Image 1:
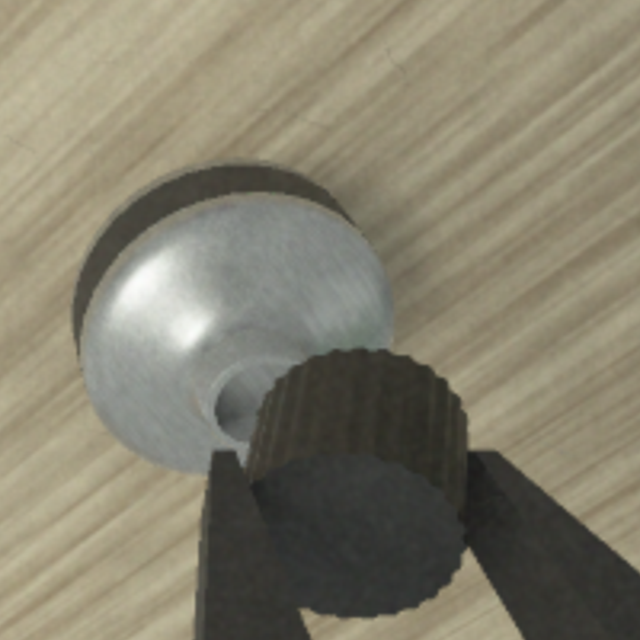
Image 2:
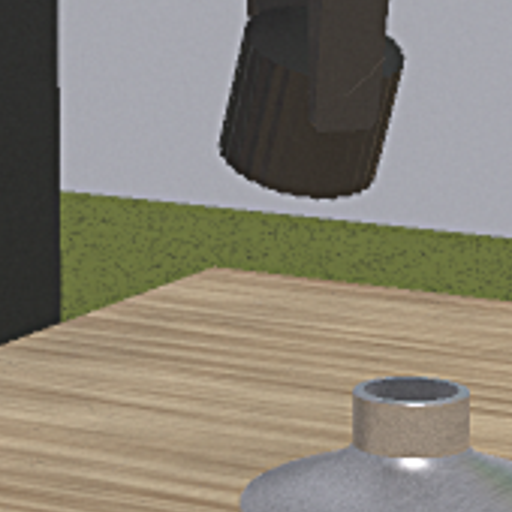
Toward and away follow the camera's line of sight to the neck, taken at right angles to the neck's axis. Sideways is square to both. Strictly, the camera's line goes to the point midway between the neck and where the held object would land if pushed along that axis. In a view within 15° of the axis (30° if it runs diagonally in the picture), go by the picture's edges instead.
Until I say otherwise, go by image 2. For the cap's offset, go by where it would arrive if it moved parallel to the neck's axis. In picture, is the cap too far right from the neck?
No
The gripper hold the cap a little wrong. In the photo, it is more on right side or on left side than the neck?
Left side
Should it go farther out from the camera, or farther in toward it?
Farther out from the camera, 6.4 mm.
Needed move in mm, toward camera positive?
-6.4 mm
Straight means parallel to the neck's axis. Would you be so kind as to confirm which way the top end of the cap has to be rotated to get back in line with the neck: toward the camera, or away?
Away
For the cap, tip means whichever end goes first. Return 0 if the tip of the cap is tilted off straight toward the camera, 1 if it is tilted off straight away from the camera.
1
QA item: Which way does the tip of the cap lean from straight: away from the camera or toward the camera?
The tip leans 17.3° away from the camera.
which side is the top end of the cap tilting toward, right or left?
right
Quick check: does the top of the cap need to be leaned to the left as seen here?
Yes.
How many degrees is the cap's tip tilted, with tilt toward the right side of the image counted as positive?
-11.9°
